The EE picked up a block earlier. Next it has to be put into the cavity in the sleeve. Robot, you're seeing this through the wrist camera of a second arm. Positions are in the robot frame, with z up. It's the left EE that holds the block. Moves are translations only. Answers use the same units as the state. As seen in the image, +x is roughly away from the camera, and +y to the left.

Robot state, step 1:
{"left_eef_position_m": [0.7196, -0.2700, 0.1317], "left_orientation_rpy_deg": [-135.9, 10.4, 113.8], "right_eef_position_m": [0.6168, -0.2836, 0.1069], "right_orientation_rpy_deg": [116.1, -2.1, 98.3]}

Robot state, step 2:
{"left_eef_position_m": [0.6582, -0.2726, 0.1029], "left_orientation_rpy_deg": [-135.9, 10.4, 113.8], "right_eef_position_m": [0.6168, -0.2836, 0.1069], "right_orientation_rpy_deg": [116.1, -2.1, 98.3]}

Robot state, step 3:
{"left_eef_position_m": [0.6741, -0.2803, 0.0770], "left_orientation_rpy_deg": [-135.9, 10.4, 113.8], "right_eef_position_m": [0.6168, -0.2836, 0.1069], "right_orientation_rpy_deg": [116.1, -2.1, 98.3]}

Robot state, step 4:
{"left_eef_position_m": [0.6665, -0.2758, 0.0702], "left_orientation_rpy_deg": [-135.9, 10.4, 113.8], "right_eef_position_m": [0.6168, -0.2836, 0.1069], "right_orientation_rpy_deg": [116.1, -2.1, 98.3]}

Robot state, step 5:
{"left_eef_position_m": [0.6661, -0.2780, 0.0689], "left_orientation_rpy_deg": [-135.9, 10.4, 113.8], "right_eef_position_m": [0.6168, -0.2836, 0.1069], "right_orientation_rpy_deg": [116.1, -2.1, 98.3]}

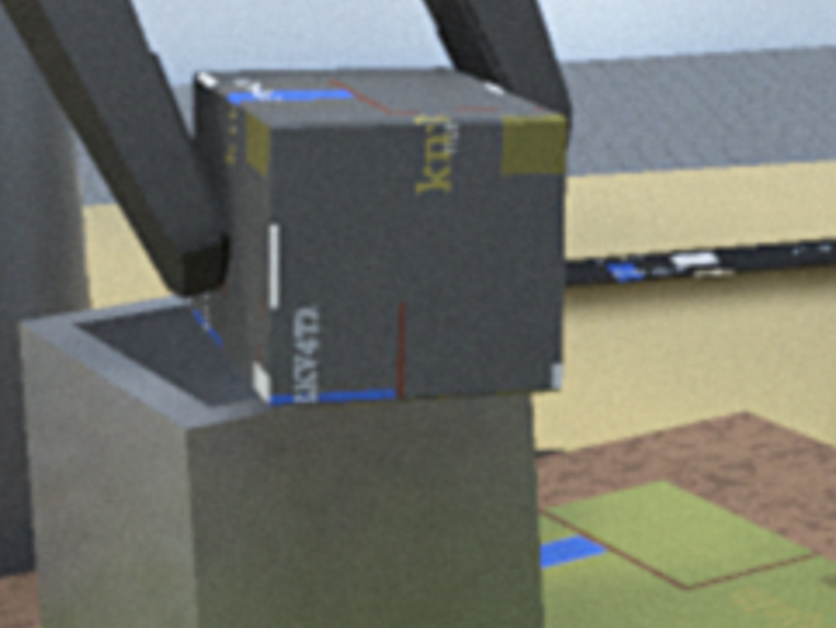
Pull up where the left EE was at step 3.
[0.6741, -0.2803, 0.0770]
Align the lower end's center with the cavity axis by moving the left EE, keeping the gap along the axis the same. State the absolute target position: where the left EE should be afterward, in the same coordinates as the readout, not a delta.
[0.6843, -0.2655, 0.0689]
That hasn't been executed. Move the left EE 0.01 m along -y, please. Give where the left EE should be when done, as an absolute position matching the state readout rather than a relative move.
[0.6661, -0.2880, 0.0689]
